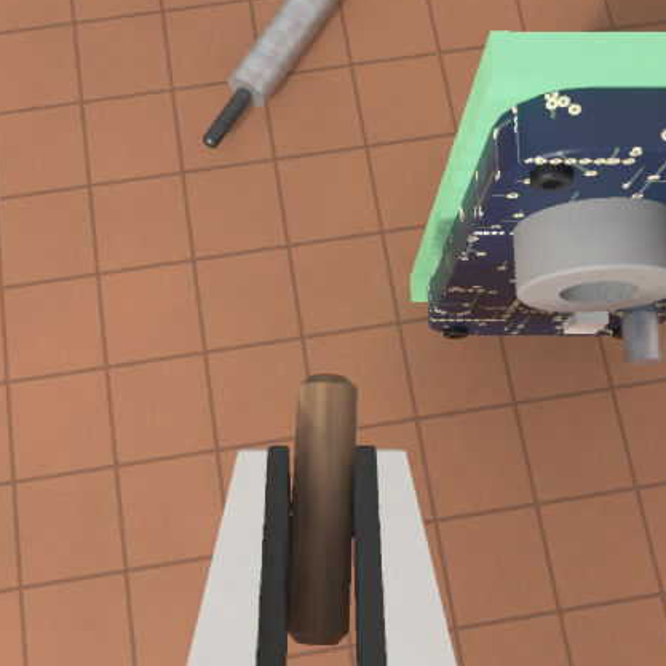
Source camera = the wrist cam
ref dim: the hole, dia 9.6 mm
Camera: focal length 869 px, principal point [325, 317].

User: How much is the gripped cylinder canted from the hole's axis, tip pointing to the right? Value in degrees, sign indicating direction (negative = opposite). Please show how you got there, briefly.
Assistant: Tip at [328, 377]
30 mm back along its center line: [317, 631]
If it were straight, that would be at [328, 632]
The difference has a component of 11.3 px to the left
At about 8.5 px/mm, that's 11.3 / 8.5 = 1.3 mm
Its rear end leans asin(1.3 / 30) = 2° that way, so its tip points to the right
Final answer: 2
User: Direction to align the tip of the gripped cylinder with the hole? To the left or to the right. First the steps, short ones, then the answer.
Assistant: Tip at [328, 377], hole at [598, 292]
Gap along the axis ≈ 10.6 mm
Pushed straight in, it lands at [328, 296]
Its miss has a component of 269.9 px to the left
Scale that way ≈ 7.97 px/mm
Offset = 269.9 / 7.97 = 33.9 mm
Final answer: Right
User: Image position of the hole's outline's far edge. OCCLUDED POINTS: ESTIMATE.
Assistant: [593, 302]
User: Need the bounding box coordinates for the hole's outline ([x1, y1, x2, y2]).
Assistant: [559, 281, 638, 302]
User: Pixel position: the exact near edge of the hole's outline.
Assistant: [603, 281]
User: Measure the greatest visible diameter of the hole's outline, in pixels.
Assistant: 79
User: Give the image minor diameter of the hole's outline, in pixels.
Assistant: 21
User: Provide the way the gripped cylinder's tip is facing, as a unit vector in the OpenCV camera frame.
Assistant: [0.05, -0.97, 0.25]
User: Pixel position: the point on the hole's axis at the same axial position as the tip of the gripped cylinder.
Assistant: [605, 375]
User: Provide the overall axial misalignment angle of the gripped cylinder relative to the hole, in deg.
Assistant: 3
